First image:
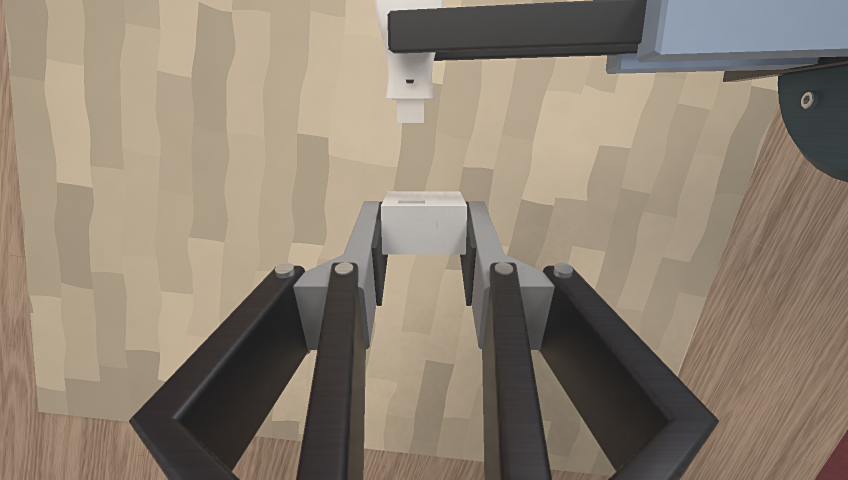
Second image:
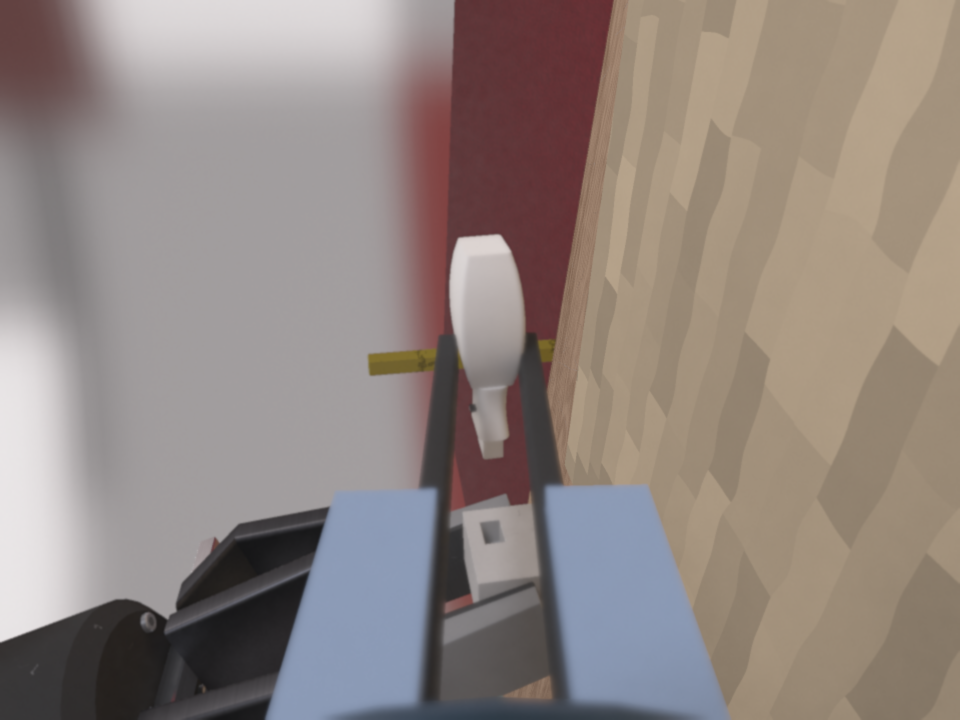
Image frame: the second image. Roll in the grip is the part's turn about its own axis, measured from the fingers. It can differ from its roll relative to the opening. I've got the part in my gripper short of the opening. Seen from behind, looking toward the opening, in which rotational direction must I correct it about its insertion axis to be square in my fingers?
Clockwise
